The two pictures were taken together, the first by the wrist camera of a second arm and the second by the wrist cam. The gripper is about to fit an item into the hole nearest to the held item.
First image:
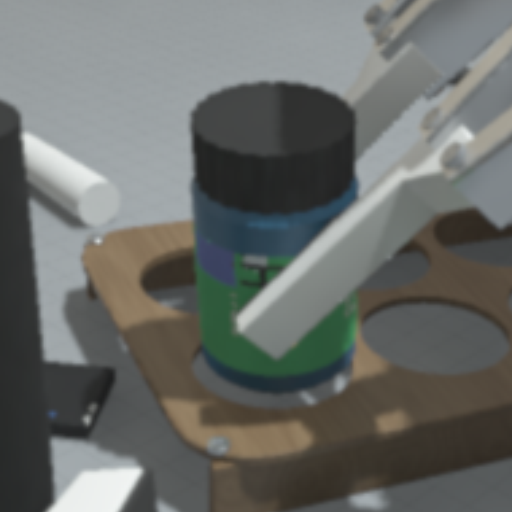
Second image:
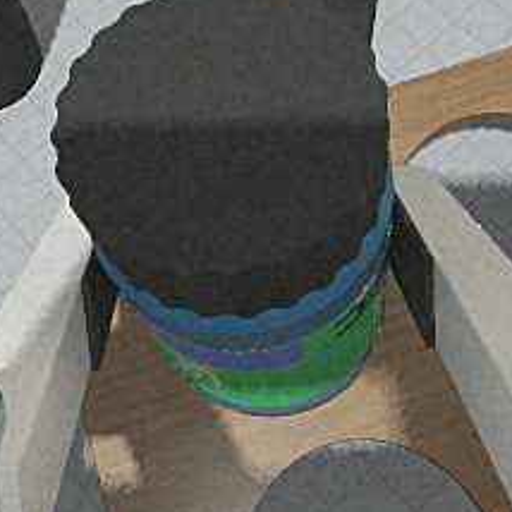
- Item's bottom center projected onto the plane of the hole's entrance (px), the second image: (269, 304)
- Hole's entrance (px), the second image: (268, 295)
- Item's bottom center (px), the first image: (279, 352)
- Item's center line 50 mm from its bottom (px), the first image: (274, 136)
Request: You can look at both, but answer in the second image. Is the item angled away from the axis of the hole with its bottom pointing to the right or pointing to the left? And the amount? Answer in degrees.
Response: Right, 5.1°
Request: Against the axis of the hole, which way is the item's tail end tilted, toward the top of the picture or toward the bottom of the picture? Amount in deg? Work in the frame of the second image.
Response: Up, 3.4°
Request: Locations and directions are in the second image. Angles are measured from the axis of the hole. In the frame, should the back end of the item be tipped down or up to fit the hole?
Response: down
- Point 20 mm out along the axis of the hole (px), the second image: (268, 254)
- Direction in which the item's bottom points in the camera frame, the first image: [-0.04, 0.80, 0.60]
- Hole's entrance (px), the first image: (273, 362)
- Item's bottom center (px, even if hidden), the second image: (269, 299)
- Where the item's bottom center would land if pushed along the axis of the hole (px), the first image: (279, 362)
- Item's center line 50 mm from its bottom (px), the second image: (222, 133)
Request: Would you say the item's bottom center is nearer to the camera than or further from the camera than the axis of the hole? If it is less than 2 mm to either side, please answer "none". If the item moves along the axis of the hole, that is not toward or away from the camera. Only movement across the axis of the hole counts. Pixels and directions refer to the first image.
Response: none
